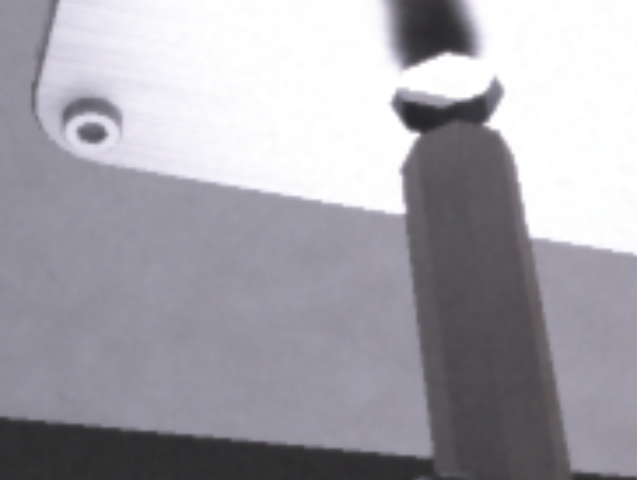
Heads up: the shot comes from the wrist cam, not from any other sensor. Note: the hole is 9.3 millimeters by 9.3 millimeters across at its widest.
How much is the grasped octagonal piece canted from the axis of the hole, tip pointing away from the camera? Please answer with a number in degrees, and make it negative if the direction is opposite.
0
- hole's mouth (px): (447, 98)
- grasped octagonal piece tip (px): (457, 161)
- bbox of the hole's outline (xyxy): [390, 56, 504, 138]
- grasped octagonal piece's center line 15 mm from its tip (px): (478, 306)
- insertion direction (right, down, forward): [-0.03, -0.82, 0.57]
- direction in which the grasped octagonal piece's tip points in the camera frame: [-0.03, -0.82, 0.57]
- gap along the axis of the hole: 7.2 mm
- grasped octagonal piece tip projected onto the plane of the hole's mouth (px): (448, 98)
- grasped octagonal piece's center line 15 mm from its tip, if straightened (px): (478, 307)
